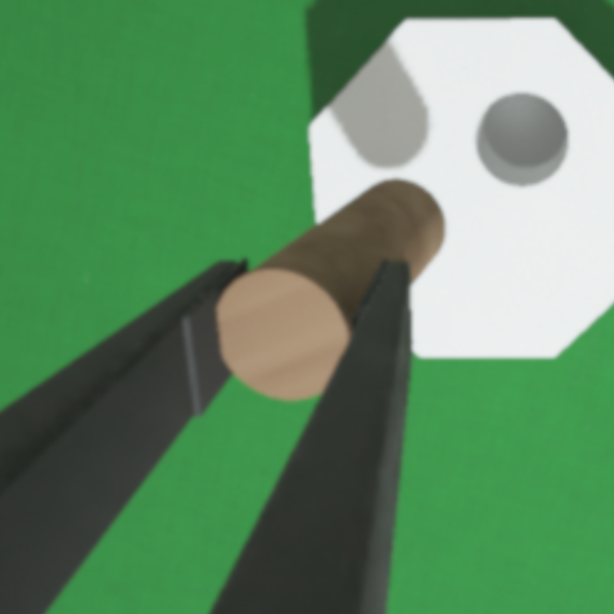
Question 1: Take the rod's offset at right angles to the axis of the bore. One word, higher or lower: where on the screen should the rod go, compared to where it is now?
higher

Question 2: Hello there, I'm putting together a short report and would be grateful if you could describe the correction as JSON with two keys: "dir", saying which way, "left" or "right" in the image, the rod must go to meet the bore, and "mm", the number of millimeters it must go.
{"dir": "right", "mm": 26}

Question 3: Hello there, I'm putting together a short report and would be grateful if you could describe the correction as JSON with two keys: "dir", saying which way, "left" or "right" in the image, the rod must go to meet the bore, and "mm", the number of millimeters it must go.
{"dir": "right", "mm": 26}

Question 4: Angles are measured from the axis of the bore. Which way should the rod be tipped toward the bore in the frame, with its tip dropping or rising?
dropping

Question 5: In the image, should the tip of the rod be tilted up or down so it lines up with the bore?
down

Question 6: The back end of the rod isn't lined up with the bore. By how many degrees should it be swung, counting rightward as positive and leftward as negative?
+7°

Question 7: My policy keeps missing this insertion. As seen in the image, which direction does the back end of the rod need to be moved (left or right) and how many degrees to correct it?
Right, 7 degrees

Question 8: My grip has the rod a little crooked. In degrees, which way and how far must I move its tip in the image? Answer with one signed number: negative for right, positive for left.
7°
